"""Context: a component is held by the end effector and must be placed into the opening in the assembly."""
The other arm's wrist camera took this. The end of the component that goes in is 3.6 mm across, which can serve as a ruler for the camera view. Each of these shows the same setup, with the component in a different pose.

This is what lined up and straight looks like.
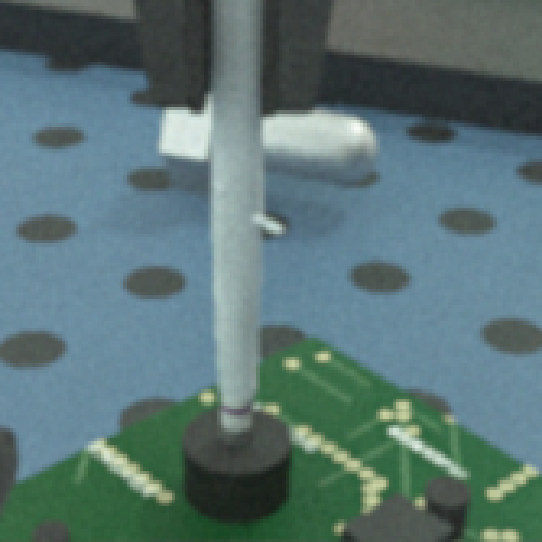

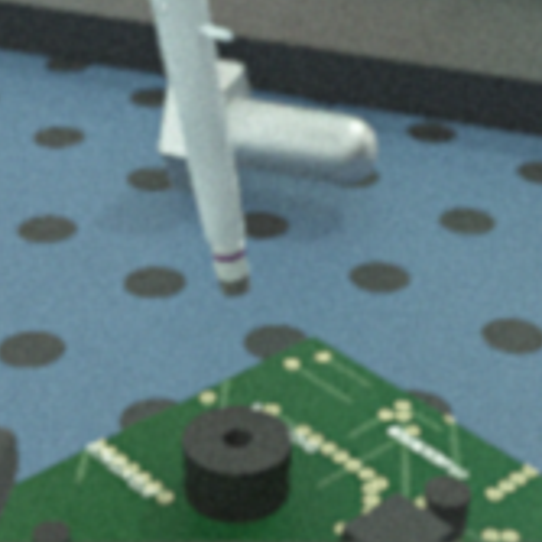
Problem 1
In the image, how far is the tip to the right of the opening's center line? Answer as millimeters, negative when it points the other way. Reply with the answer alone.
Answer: -0.1
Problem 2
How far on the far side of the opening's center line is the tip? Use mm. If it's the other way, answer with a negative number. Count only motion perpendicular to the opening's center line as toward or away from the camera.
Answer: 2.5
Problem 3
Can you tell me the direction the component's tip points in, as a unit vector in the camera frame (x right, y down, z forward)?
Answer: [0.13, 0.80, 0.58]

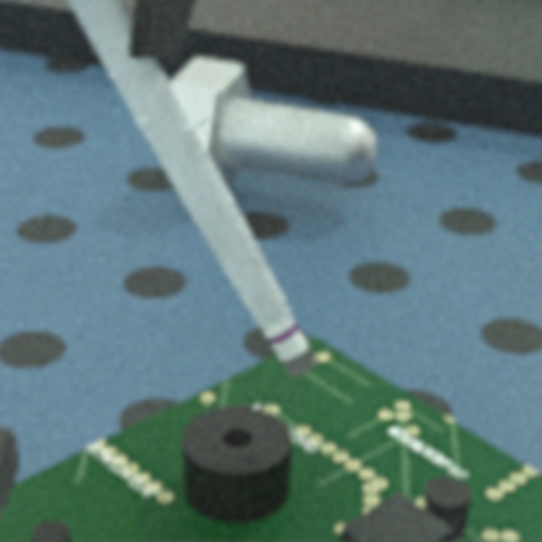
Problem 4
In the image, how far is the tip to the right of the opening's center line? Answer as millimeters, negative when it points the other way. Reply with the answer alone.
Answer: 7.8
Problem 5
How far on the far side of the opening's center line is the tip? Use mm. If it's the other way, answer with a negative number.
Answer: 2.0
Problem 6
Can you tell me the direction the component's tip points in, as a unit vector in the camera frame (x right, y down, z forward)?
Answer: [0.47, 0.83, 0.29]
